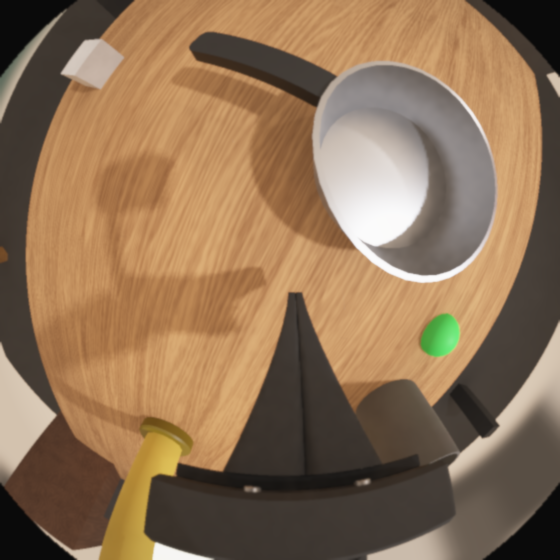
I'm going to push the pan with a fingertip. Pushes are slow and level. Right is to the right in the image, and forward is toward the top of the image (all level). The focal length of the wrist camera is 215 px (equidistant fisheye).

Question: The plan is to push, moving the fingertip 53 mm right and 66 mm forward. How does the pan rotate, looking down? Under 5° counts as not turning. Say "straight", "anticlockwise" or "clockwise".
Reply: straight

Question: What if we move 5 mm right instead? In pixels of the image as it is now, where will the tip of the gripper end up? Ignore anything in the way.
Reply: (302, 299)
